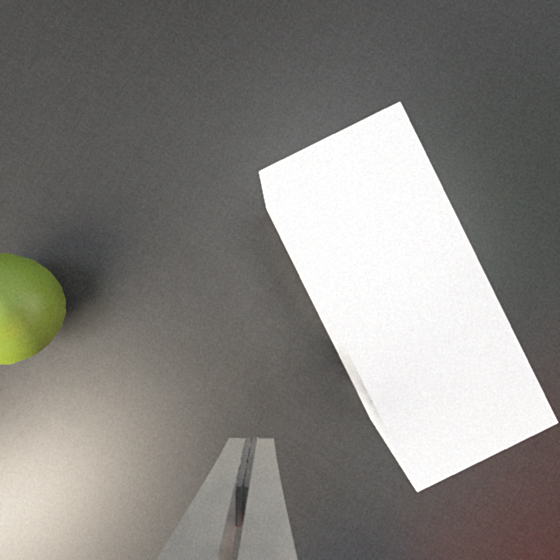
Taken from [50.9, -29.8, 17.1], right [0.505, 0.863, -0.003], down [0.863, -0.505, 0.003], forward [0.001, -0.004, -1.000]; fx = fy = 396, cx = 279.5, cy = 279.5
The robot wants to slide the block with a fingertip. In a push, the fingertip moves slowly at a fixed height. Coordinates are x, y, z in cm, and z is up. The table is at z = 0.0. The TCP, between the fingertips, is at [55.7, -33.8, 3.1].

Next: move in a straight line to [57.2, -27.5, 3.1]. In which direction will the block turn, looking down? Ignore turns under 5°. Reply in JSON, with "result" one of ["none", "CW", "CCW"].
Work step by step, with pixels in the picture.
The push goes from [251, 453] to [427, 399].
In the picture, it goes mostly right.
The center of mass is at [382, 293].
The push's line passes below the center of mass.
Pushing right, below the center of mass, turns it counterclockwise.
Answer: {"result": "CCW"}
